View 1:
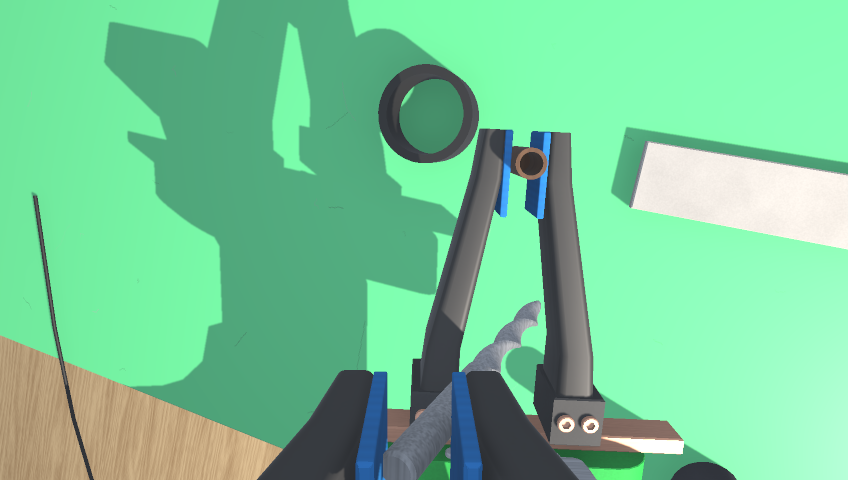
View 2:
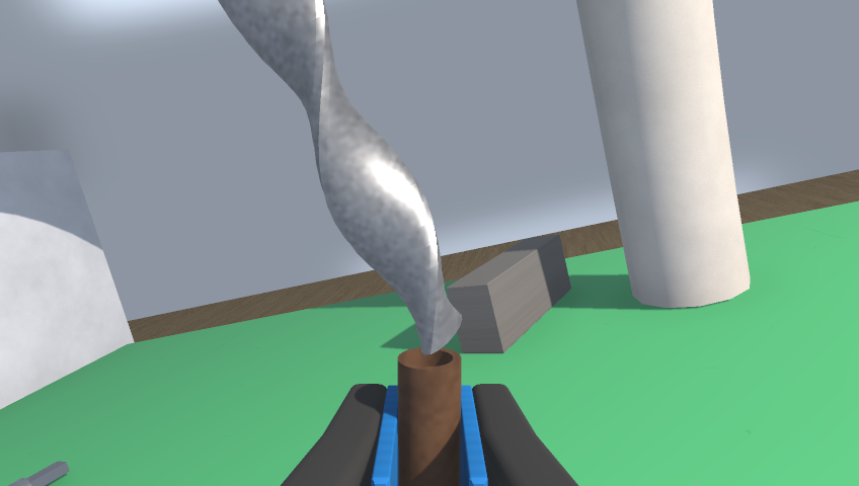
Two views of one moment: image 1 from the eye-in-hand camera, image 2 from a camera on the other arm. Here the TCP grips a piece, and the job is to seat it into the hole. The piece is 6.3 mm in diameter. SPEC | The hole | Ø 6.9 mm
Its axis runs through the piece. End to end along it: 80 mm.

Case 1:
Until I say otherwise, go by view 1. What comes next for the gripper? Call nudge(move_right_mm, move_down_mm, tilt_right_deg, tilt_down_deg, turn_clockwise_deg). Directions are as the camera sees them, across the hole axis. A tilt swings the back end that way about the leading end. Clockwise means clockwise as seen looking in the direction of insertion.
nudge(1.0, -39.3, 26, -1, 0)

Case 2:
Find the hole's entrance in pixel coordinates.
(531, 163)

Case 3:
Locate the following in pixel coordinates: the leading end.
(534, 310)

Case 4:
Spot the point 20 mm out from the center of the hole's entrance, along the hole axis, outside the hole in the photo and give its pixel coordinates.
(546, 167)

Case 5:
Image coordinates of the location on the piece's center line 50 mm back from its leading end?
(469, 386)

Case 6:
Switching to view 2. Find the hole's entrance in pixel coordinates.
(429, 357)

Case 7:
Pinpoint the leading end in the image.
(442, 332)

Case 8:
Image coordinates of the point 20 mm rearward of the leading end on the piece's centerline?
(309, 69)

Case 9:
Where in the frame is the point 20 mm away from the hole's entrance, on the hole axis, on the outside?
(429, 220)

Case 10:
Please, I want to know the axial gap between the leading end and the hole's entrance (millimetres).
16.6 mm

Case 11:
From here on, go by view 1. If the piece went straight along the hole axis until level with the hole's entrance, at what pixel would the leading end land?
(523, 293)

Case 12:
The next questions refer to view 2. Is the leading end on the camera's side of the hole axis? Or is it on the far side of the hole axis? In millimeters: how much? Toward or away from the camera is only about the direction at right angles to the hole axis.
Camera's side, 39.3 mm

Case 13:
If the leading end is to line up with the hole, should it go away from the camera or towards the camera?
Away
